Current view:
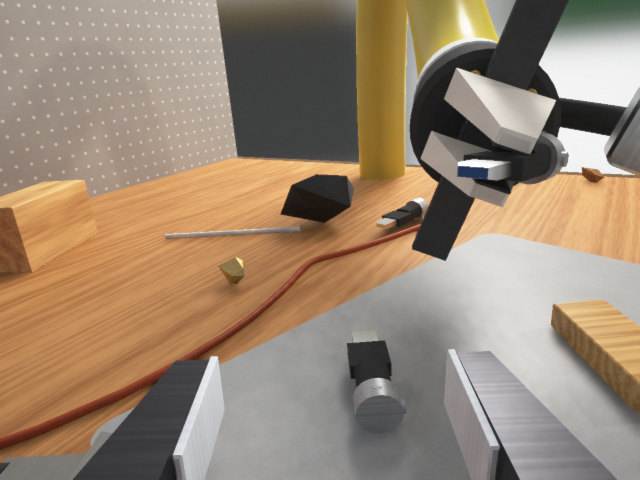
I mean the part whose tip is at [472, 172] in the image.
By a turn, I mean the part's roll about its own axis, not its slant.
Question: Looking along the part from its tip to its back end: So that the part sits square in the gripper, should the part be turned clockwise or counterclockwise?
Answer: Clockwise
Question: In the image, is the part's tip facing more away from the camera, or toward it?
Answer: Toward
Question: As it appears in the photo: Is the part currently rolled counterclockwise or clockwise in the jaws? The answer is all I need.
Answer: Counterclockwise
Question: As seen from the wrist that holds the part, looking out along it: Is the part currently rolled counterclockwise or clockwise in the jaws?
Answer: Clockwise
